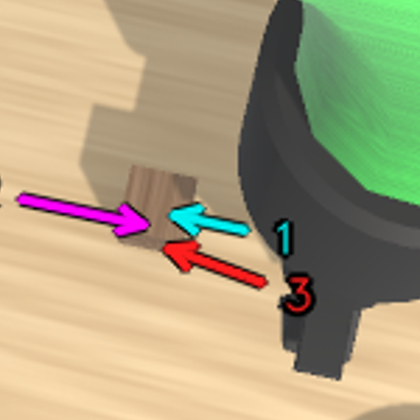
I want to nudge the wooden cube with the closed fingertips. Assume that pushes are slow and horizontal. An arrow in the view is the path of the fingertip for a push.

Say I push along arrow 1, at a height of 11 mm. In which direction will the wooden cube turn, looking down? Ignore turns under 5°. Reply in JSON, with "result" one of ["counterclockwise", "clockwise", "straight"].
{"result": "straight"}
